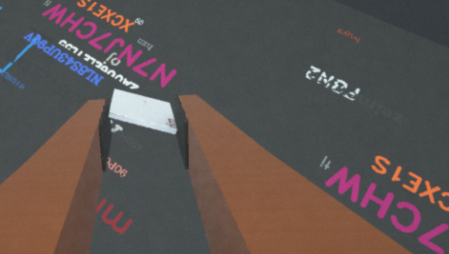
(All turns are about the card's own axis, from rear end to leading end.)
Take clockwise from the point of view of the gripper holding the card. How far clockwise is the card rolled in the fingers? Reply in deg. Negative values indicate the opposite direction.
+18

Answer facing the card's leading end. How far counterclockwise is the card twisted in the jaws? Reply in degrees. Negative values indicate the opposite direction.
+18

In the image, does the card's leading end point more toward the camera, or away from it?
Away

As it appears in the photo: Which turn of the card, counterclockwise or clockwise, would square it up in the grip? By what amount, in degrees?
Counterclockwise, 18°

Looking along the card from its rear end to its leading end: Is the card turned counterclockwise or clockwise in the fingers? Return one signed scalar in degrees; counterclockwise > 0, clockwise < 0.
-18
